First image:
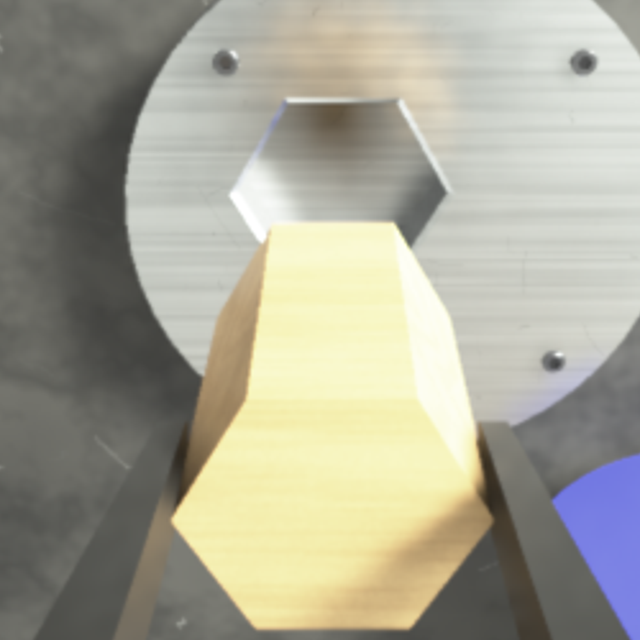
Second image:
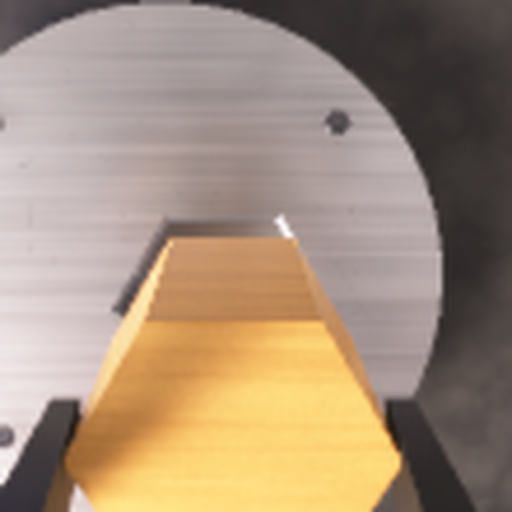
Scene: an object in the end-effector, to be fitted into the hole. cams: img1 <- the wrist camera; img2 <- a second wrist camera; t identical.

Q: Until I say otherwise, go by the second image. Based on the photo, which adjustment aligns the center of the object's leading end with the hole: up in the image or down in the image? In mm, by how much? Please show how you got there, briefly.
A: Leading end at (232, 340), hole at (222, 312)
Gap along the axis ≈ 39.4 mm
Pushed straight in, it lands at (232, 283)
Its miss has a component of 29.1 px up in the image
Scale that way ≈ 5.57 px/mm
Offset = 29.1 / 5.57 = 5.2 mm
Answer: down, 5.2 mm
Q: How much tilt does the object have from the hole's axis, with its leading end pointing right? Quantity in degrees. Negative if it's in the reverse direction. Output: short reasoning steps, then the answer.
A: Leading end at (232, 340)
30 mm back along its center line: (232, 406)
If it were straight, that would be at (232, 406)
The difference has a component of 0.0 px right
At about 8.74 px/mm, that's 0.0 / 8.74 = 0.0 mm
Its rear end leans asin(0.0 / 30) = 0° that way
Answer: 0
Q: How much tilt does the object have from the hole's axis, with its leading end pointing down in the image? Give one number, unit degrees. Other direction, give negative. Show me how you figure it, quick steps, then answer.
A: Leading end at (232, 340)
30 mm back along its center line: (232, 406)
If it were straight, that would be at (232, 406)
The difference has a component of 0.0 px down in the image
At about 8.3 px/mm, that's 0.0 / 8.3 = 0.0 mm
Its rear end leans asin(0.0 / 30) = 0° that way
Answer: 0
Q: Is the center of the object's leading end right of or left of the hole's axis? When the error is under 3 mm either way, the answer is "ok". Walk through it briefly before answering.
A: Leading end at (232, 340), hole at (222, 312)
Gap along the axis ≈ 39.4 mm
Pushed straight in, it lands at (232, 283)
Its miss has a component of 9.9 px right
Scale that way ≈ 5.71 px/mm
Offset = 9.9 / 5.71 = 1.7 mm
Answer: ok
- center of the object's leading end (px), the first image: (332, 317)
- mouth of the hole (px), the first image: (342, 194)
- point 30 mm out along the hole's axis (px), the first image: (344, 259)
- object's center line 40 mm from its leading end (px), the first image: (332, 473)
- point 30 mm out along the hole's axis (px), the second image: (221, 358)
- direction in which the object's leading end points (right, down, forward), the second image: [0.00, -0.20, 0.98]
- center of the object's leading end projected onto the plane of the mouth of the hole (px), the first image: (332, 221)
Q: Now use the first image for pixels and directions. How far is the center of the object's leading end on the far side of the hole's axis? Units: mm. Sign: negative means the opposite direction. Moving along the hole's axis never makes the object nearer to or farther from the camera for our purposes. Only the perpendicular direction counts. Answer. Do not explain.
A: 5.2
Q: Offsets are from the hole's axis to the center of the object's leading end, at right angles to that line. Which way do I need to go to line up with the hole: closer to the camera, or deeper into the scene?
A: Closer to the camera.
